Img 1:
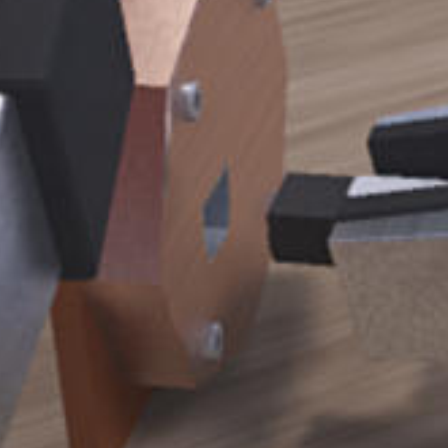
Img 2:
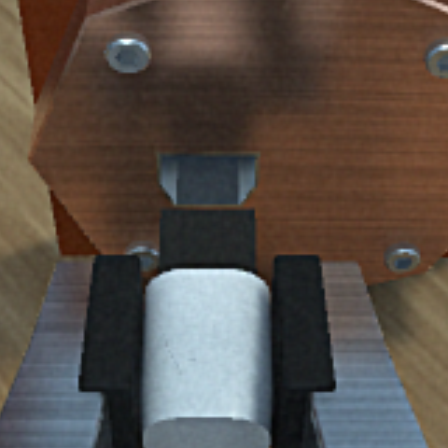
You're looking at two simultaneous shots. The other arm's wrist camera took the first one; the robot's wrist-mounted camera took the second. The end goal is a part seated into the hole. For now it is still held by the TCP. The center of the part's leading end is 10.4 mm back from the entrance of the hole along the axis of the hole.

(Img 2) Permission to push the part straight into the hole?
Yes. It's lined up and straight, so push it straight in.

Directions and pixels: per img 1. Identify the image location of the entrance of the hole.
[217, 215]

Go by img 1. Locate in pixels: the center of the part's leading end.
[278, 219]

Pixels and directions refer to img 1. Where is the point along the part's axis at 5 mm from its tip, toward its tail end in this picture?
[307, 221]

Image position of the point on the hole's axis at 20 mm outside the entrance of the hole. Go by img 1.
[334, 223]

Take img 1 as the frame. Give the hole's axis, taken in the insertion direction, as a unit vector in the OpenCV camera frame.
[-0.99, -0.05, 0.14]

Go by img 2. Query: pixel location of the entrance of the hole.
[207, 180]

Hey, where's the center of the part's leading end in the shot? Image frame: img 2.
[207, 230]

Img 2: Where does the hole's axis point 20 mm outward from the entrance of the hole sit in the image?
[207, 281]

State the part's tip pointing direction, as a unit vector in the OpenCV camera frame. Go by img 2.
[0.01, -0.84, 0.54]

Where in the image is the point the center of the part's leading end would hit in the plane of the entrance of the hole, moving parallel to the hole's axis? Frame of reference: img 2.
[208, 180]

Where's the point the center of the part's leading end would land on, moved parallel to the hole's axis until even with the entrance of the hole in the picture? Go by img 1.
[217, 215]
